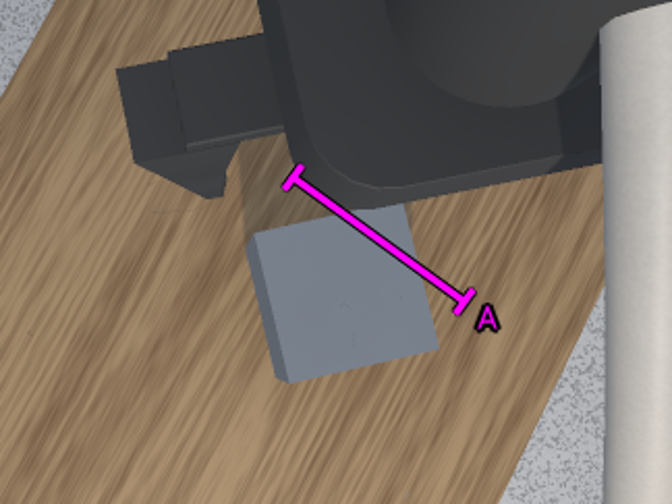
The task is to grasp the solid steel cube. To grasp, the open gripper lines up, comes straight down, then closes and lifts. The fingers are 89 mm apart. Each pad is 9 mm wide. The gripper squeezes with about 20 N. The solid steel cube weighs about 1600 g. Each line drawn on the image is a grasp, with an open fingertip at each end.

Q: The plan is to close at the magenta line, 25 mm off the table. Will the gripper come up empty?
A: Yes
